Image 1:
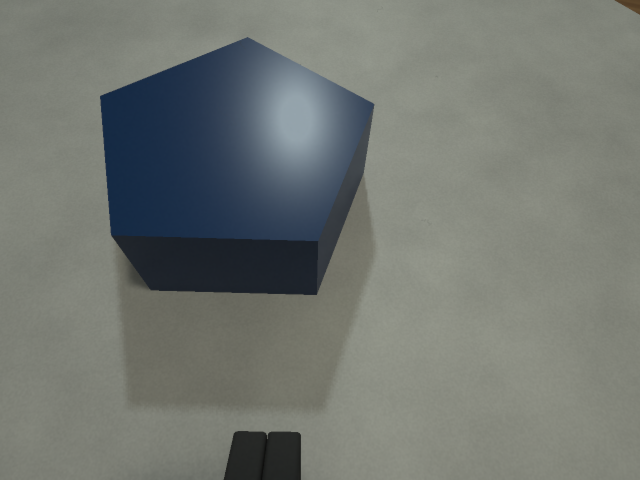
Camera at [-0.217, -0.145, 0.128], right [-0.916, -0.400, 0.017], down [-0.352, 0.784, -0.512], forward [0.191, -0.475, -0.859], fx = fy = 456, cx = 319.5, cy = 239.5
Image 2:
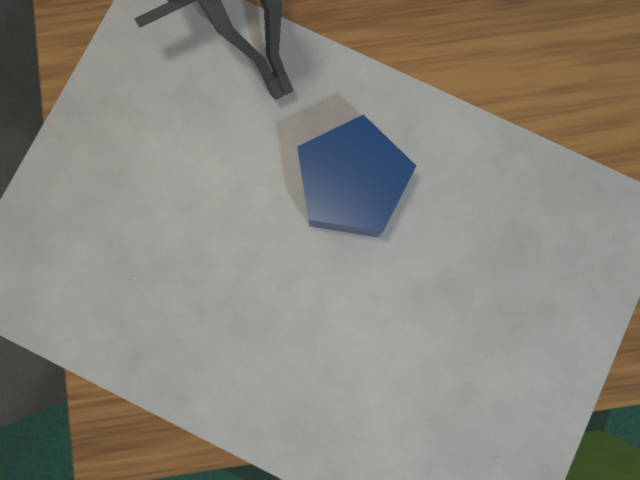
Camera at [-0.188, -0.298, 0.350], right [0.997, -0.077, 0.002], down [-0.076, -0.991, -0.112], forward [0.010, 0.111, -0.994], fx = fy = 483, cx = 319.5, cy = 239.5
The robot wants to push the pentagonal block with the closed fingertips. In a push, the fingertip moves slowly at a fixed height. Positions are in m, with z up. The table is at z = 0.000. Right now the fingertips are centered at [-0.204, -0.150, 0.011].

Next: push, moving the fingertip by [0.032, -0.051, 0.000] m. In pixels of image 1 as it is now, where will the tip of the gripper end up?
[248, 242]

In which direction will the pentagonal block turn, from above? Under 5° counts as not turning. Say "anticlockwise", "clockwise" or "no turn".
no turn
